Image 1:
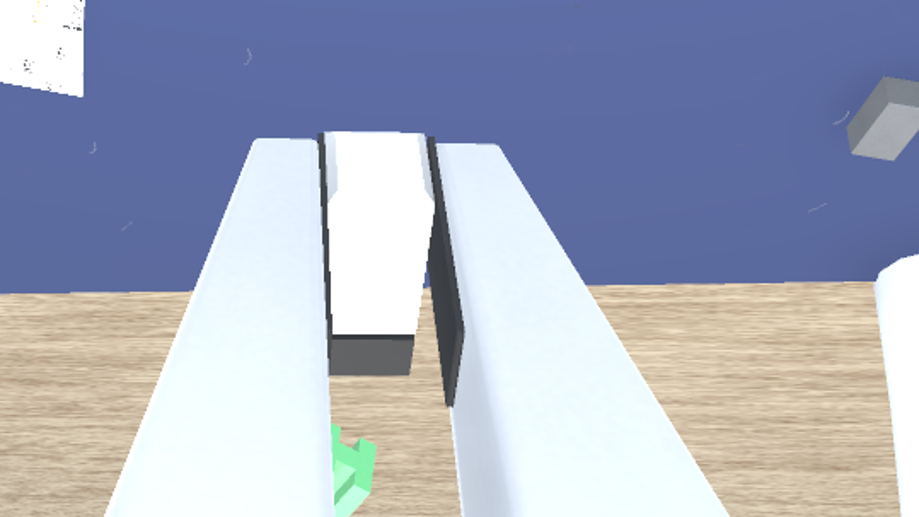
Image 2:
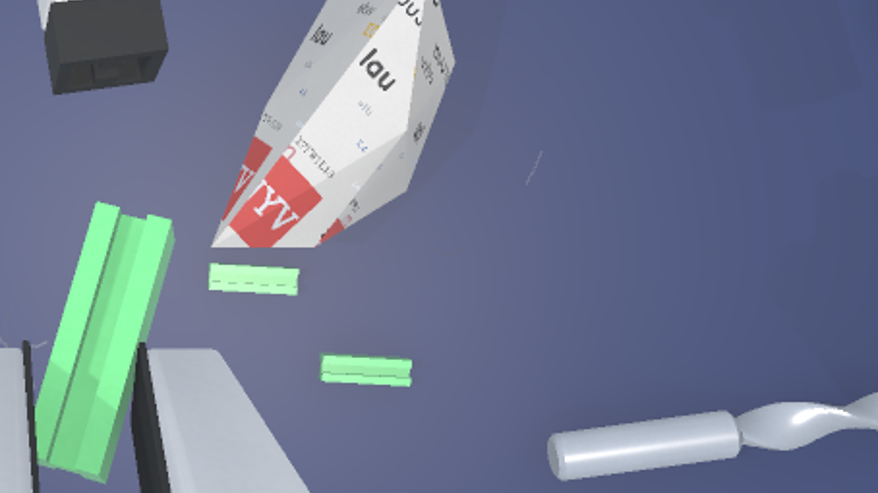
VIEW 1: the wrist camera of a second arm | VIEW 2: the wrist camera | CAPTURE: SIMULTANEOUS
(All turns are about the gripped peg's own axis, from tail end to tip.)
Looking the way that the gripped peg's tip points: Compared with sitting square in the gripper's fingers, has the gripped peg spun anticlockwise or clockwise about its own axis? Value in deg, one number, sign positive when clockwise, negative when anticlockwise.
-12

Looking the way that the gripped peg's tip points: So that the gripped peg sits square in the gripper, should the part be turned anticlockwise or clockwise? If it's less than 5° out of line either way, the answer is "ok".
clockwise

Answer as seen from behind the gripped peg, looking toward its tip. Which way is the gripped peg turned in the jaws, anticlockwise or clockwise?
anticlockwise

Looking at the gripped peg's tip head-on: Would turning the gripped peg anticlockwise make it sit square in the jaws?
yes
